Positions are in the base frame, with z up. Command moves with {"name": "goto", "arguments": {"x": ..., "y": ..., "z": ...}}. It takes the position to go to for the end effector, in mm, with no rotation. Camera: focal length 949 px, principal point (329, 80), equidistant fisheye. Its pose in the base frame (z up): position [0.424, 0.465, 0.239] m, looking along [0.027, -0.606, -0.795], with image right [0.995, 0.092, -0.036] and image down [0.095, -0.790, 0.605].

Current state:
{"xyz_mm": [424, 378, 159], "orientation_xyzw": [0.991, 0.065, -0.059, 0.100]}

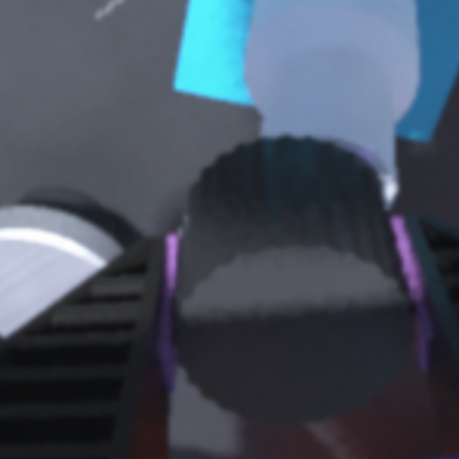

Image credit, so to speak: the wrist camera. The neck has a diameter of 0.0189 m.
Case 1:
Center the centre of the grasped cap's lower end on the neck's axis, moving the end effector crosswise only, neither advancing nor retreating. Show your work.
Now at [424, 378, 159]
Move by [5, 1, 0]
x: 424 + 5 = 429
y: 378 + 1 = 379
z: 159 + 0 = 159
Answer: {"name": "goto", "arguments": {"x": 429, "y": 379, "z": 159}}
